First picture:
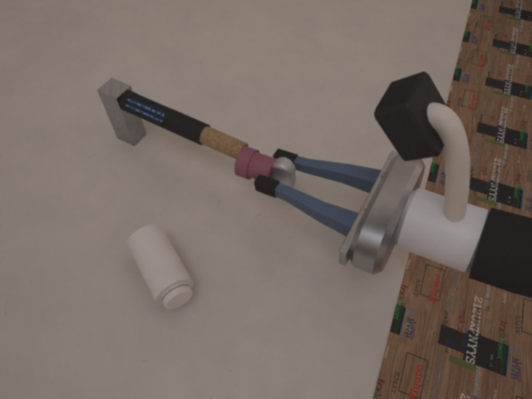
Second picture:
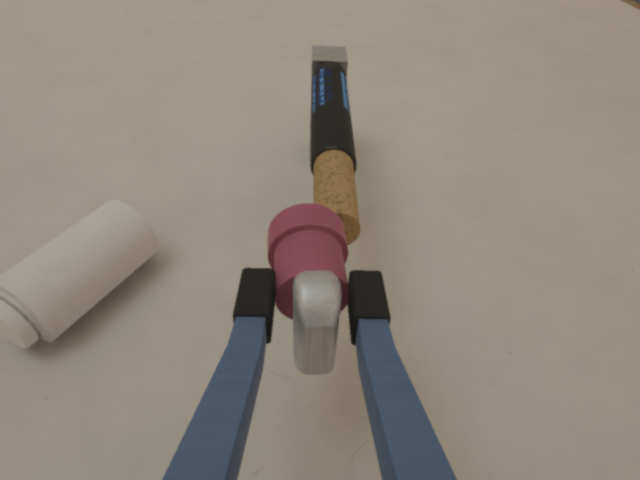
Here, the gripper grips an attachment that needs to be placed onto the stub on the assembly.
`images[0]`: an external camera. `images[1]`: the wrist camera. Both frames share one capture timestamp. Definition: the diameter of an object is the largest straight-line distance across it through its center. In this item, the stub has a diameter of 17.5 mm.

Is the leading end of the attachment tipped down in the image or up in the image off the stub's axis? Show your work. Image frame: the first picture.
Leading end at (241, 160)
30 mm back along its center line: (272, 171)
If it were straight, that would be at (271, 174)
The difference has a component of 3.3 px up in the image
At about 1.16 px/mm, that's 3.3 / 1.16 = 2.8 mm
Its back end leans asin(2.8 / 30) = 5° that way, so its leading end points down in the image
=> down

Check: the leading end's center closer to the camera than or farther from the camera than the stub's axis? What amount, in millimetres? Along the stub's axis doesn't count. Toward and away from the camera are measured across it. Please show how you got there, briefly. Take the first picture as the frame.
The first picture: leading end at (241, 160), stub at (243, 152)
The second picture: leading end at (306, 233), stub at (336, 230)
Let g be the gap along the axis, d the offset away from the first picture's camera, and s the offset downward in the first picture
s ≈ 7.9 mm
In the first picture it looks 1.2 mm out along the axis: 0.93 g + 0.36 d = 1.2
In the second picture it looks -11.0 mm across the axis (right is positive): 0.48 d - 0.88 s = -11.0
Solving: g = 4.6 mm, d = -8.4 mm
=> closer, 8.4 mm

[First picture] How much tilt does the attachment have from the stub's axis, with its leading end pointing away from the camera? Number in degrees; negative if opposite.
-1

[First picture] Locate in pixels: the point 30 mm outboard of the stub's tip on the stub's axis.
(272, 165)

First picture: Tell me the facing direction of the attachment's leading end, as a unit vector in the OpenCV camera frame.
[-0.91, -0.32, 0.27]

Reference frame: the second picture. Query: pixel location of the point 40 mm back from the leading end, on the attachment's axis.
(315, 323)

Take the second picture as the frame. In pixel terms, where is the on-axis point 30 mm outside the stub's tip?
(340, 294)

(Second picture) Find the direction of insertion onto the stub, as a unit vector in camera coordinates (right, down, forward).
[-0.01, -0.69, 0.73]

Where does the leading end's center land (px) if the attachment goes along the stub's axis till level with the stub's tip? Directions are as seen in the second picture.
(306, 224)

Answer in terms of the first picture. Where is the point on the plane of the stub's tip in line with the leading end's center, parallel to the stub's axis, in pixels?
(236, 158)
